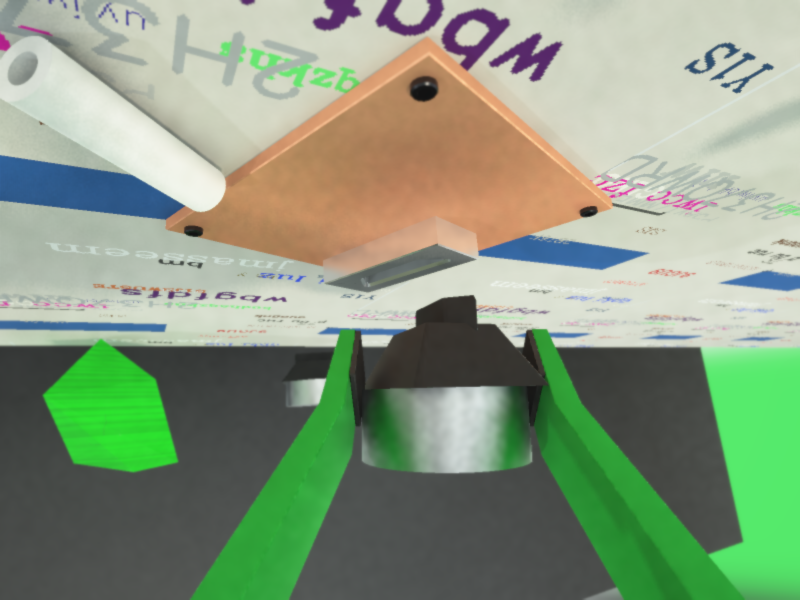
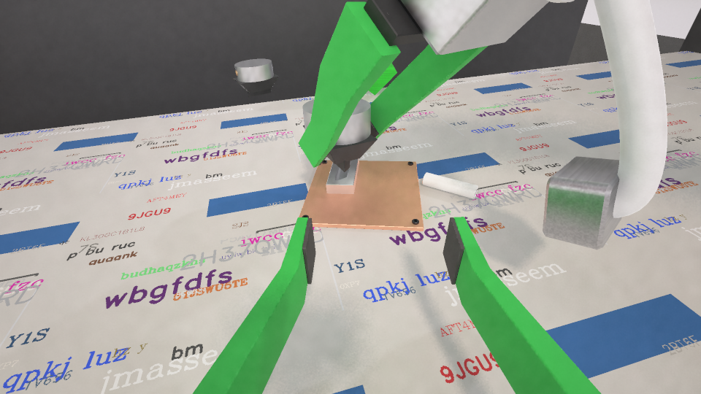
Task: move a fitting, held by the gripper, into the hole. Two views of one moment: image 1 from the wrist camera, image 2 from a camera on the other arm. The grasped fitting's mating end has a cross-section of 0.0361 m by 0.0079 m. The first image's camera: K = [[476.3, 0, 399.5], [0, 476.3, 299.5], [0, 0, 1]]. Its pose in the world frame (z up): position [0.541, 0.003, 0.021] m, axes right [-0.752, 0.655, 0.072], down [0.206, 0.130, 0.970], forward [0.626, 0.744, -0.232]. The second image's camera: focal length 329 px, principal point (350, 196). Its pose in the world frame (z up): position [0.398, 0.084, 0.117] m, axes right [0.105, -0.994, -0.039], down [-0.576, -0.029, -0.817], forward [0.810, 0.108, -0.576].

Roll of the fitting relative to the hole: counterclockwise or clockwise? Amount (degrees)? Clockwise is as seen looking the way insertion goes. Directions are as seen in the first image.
32° counterclockwise
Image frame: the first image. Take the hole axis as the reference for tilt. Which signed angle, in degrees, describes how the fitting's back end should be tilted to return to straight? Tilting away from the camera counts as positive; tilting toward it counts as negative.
-3°
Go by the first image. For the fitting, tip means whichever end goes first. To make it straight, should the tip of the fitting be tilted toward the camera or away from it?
The tip should be tilted 3° away from the camera.
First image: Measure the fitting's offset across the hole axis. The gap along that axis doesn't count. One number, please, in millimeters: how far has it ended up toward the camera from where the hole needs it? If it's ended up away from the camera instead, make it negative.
+9.0 mm
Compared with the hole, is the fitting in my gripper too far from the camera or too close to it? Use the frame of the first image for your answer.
It's too close to the camera.
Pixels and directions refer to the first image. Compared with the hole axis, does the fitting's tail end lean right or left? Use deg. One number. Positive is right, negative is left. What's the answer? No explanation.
-3
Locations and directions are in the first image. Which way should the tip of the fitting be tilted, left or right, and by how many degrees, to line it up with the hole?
Left, 3 degrees
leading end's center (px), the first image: (439, 305)
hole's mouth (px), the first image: (397, 272)
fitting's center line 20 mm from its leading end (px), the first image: (441, 369)
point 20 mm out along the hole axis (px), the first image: (402, 330)
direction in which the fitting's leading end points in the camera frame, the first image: [-0.02, -0.98, 0.19]
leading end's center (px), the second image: (339, 162)
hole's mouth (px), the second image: (343, 168)
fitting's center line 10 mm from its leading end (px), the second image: (338, 151)
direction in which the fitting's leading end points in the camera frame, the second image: [0.03, 0.85, 0.52]
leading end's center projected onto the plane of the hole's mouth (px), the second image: (340, 178)
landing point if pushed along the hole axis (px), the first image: (435, 261)
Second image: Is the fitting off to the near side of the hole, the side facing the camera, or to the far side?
near
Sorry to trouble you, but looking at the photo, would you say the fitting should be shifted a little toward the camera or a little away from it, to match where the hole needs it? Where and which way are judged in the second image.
away
